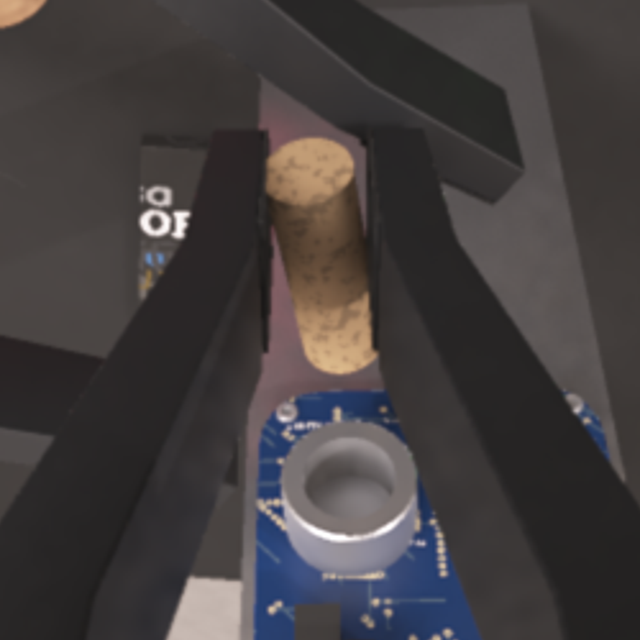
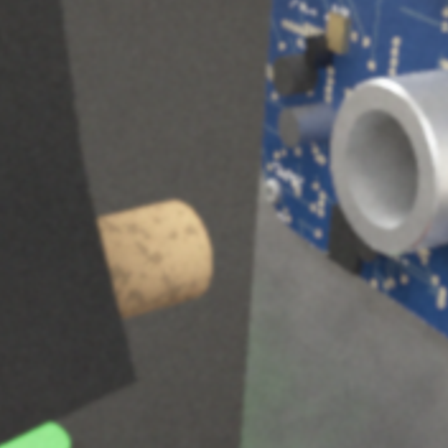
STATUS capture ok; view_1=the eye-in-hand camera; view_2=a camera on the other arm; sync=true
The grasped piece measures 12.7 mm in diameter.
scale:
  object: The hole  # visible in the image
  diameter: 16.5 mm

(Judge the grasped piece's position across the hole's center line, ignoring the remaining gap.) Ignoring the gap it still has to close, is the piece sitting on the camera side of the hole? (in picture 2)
No

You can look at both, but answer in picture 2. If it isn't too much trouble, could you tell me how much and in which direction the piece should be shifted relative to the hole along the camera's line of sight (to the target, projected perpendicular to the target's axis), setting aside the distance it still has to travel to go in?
2.7 mm toward the camera

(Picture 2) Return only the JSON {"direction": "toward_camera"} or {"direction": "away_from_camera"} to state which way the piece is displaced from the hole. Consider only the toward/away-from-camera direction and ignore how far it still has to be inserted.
{"direction": "away_from_camera"}

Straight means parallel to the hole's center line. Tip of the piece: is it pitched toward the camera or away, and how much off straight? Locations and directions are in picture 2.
Away, 5°

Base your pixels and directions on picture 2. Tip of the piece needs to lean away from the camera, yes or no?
No

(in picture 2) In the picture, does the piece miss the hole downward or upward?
It misses downward in the picture.

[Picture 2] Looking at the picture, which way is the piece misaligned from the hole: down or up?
Down

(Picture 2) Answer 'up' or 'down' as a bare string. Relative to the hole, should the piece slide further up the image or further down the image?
up
